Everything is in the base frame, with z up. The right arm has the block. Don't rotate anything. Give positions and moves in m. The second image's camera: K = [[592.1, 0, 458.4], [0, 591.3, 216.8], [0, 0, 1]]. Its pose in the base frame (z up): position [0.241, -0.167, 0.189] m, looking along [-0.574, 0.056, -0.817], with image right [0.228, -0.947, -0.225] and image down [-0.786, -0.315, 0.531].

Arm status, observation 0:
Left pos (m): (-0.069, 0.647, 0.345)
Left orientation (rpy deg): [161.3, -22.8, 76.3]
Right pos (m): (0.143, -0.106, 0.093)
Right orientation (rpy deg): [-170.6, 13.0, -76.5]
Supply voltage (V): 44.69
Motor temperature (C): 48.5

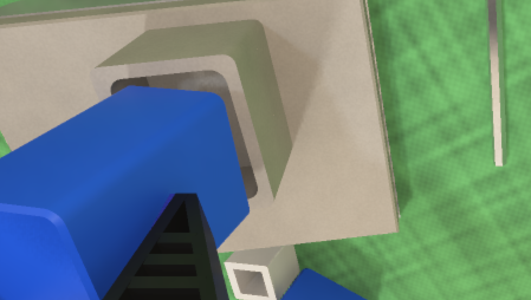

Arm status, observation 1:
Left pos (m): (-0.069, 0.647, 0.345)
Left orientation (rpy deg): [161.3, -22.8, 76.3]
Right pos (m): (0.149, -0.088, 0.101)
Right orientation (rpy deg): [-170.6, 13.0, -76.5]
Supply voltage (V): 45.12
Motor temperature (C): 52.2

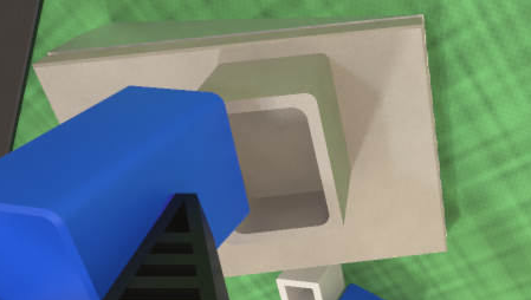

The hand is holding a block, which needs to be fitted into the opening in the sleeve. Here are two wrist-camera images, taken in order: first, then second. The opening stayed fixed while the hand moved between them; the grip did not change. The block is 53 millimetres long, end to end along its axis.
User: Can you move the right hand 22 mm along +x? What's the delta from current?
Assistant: (0.022, 0.000, 0.000)
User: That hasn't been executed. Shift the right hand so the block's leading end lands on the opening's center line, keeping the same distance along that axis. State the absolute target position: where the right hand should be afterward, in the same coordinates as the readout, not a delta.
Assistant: (0.143, -0.105, 0.096)
